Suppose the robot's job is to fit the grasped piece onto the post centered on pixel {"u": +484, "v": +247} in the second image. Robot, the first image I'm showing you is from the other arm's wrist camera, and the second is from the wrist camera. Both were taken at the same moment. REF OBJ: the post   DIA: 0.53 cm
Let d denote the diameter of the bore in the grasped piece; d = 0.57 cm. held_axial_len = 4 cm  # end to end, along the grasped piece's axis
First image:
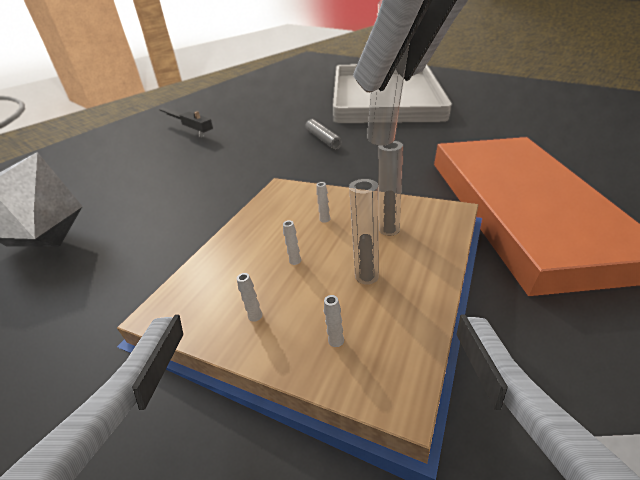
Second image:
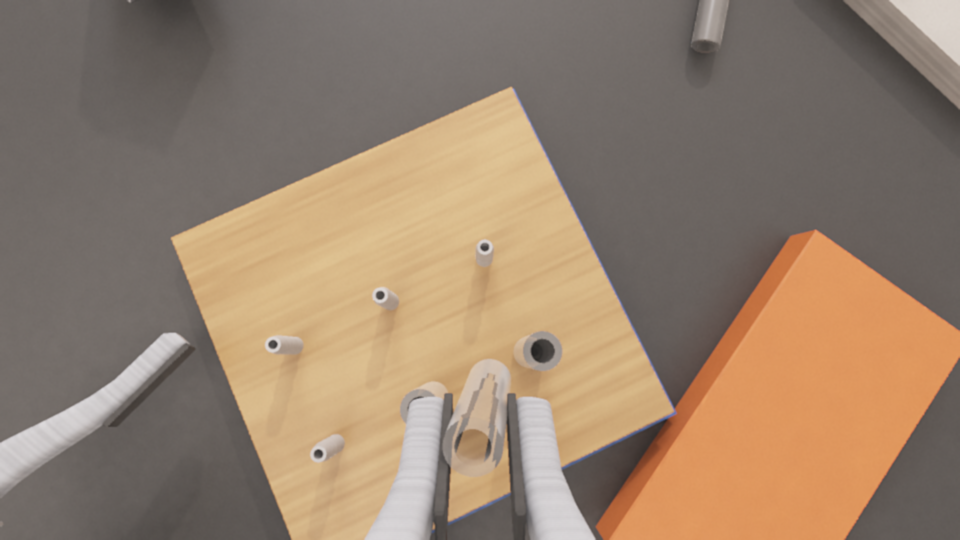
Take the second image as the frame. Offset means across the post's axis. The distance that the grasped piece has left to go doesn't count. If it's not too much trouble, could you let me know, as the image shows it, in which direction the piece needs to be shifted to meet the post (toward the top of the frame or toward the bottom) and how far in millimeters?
Toward the top of the frame, 34.6 mm
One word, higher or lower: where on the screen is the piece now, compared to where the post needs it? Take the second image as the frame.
lower
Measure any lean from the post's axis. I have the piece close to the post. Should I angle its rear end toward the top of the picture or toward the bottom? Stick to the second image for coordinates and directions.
Top
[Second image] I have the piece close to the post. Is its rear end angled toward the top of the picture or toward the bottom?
Bottom
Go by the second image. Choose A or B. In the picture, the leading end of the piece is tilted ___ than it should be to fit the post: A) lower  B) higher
B
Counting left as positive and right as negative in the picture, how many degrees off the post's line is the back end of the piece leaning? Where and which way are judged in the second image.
5°
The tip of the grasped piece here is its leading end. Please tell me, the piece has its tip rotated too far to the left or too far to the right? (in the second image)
Too far to the right.
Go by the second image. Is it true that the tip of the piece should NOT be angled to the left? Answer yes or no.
no
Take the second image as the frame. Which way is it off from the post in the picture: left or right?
Right
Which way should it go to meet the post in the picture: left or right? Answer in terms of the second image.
Left
